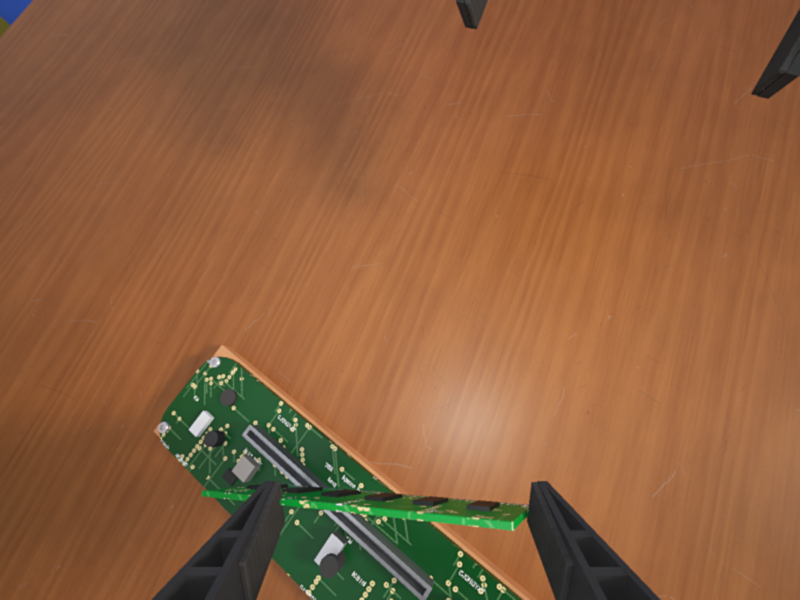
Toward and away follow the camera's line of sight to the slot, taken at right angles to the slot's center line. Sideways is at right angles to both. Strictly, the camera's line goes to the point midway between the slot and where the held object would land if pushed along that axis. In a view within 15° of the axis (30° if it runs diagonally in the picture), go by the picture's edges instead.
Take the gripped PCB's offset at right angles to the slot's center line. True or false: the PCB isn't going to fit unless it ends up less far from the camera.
False
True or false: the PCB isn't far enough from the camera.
True
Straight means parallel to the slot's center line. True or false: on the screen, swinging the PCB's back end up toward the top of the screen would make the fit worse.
True
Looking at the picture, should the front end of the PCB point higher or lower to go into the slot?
higher
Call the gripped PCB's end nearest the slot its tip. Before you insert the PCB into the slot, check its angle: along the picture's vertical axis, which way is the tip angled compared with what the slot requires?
Down
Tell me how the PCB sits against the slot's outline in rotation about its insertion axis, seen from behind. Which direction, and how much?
Counterclockwise, 34.3 degrees
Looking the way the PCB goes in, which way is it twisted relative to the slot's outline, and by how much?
Counterclockwise, 34.3°
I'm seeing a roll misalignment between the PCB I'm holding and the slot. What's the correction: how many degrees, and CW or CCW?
34.3° CW
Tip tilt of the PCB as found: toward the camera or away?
As found, the tip is tilted 10.3° toward the camera.
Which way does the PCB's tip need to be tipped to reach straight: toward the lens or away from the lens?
Away from the lens, by 10.3°.
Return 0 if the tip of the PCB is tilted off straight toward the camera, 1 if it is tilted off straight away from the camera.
0
